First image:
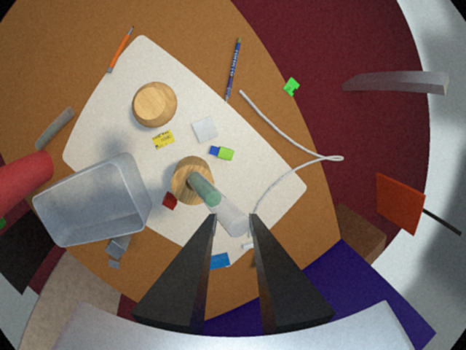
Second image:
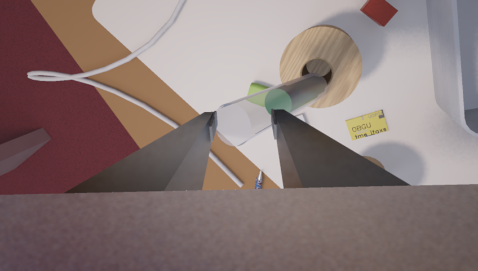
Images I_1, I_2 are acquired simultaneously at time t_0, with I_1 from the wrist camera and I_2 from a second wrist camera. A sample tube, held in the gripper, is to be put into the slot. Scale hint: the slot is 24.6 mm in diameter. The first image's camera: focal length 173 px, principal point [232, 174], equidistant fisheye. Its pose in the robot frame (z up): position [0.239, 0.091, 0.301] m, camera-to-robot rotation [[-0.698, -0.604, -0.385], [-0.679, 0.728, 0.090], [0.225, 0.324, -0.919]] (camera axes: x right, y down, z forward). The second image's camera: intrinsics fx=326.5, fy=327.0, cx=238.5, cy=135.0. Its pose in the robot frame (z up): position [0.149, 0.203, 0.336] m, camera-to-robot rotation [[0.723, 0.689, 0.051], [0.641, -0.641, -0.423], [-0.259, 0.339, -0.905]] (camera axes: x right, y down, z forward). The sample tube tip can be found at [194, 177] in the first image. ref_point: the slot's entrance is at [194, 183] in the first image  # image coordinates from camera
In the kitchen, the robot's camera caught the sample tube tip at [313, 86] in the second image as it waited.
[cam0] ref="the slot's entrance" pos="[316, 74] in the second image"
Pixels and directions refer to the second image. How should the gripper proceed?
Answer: Swing the sample tube's rear end 16° to the right, pivoting on its leading end. Shift the sample tube 1 mm to the right and 10 mm toward the top of the picture. Then push it straight in.
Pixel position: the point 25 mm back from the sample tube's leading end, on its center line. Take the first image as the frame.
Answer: [200, 184]
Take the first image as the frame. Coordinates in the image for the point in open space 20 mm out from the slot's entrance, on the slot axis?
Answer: [194, 188]
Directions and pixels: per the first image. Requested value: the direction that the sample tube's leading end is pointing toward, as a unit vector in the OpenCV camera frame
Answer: [-0.49, -0.32, 0.81]
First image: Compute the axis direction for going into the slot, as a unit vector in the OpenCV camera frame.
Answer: [-0.23, -0.32, 0.92]
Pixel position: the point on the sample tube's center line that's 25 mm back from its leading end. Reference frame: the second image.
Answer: [302, 91]
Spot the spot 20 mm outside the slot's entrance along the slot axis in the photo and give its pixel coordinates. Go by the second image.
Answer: [315, 78]
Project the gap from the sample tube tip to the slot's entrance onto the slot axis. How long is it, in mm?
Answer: Unclear from this far: about 0 to 12 mm. A closer look would settle it.
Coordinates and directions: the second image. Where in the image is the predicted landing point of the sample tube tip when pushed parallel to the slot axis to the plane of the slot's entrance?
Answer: [314, 86]
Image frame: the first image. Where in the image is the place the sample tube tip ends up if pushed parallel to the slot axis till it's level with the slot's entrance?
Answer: [194, 177]
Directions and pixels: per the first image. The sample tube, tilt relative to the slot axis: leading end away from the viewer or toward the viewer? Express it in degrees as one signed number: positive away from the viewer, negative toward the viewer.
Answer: -2
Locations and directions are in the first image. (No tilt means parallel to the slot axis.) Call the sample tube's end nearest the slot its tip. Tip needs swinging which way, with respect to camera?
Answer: Away from the camera.
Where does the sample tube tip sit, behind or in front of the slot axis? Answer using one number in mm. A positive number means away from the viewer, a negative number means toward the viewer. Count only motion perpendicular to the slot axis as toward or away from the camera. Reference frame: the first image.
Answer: -10
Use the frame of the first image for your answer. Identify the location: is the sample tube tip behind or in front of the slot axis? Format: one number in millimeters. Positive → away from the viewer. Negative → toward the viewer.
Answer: -10
